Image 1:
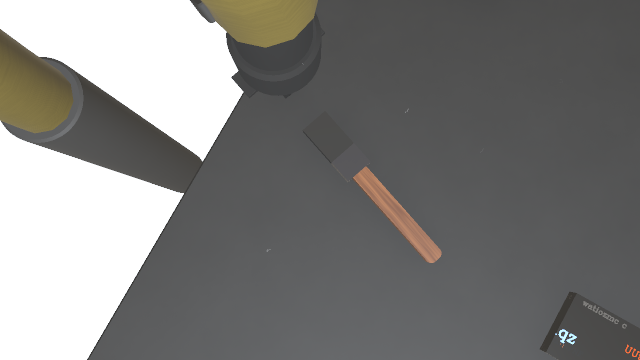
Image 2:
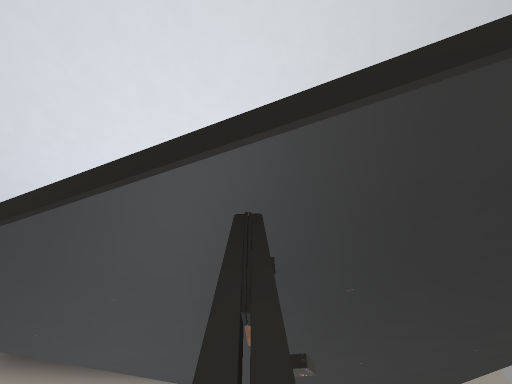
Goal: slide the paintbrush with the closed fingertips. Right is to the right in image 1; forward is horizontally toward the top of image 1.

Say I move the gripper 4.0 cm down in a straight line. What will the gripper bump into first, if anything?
The table
